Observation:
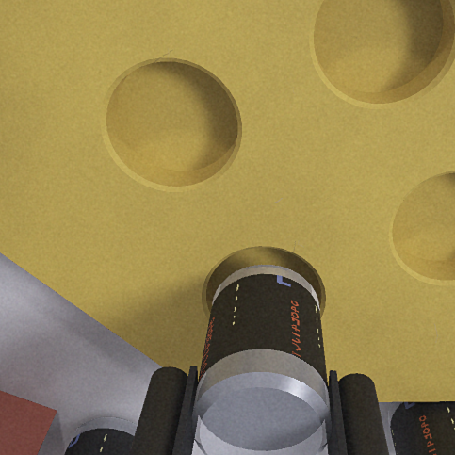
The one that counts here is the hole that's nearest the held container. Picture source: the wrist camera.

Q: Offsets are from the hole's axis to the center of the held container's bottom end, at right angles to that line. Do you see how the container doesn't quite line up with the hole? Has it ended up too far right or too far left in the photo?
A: It's ended up too far right.
